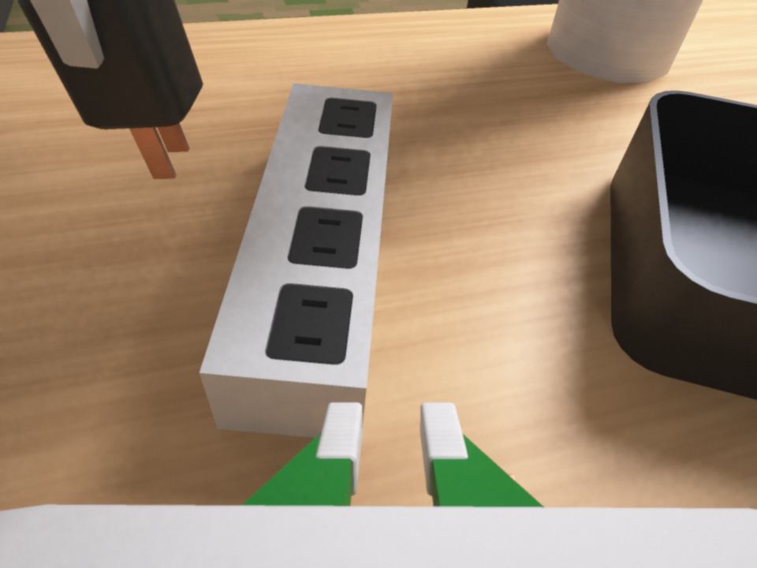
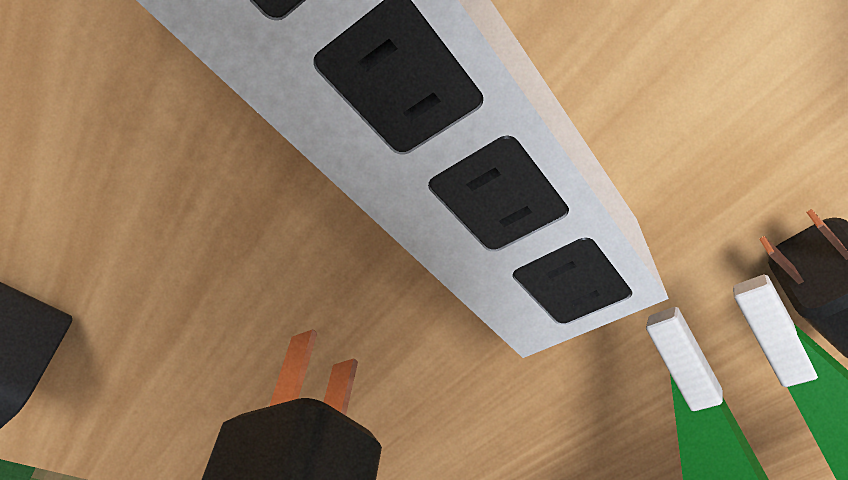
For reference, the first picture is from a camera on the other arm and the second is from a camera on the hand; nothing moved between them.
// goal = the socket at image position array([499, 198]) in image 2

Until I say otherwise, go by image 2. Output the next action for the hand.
Tilt the held item's tail end 7° right and 6° toward the camera, pivoting on its tip. Shift the held item 36.4 mm right and 25.9 mm toward the camera. Then guide it straight in.
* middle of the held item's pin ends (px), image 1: (172, 164)
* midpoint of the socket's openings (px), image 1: (326, 236)
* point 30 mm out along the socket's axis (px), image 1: (326, 156)
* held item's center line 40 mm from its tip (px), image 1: (110, 22)
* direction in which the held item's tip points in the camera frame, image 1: [0.09, 0.67, 0.74]
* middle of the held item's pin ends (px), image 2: (325, 348)
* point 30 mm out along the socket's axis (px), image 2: (516, 308)
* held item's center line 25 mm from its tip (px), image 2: (294, 463)
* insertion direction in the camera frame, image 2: [0.00, -0.69, 0.73]
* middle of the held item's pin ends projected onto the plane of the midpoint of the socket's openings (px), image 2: (336, 278)
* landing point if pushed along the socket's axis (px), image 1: (186, 217)
